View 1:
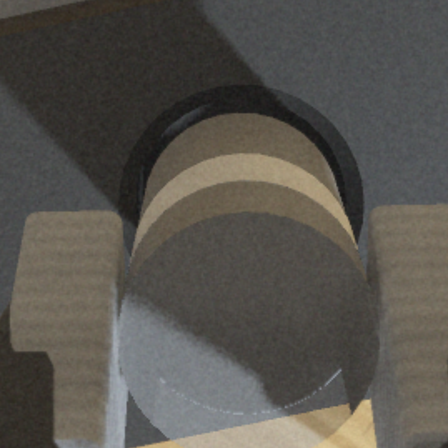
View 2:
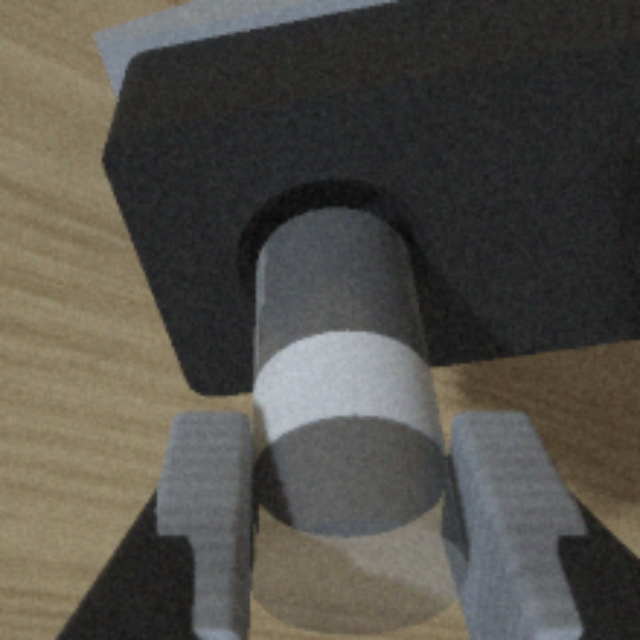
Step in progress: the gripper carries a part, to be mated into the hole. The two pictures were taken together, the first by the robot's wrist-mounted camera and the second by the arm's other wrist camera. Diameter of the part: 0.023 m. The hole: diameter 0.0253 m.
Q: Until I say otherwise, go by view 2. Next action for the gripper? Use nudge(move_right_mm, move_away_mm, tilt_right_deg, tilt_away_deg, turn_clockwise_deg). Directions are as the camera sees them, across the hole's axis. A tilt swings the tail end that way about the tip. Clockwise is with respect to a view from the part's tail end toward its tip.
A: nudge(0.0, -0.1, 0, 0, 0)
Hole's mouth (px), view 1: (241, 206)
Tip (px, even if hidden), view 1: (241, 207)
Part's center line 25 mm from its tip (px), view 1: (244, 259)
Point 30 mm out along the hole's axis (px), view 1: (244, 270)
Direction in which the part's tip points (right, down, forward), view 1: [-0.01, -0.24, 0.97]
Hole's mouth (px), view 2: (332, 262)
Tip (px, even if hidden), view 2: (332, 268)
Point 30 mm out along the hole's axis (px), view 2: (344, 407)
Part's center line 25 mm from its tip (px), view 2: (342, 387)
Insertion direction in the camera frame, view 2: [0.00, -0.70, 0.71]
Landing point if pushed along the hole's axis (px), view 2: (332, 263)
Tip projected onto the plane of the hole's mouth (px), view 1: (241, 205)
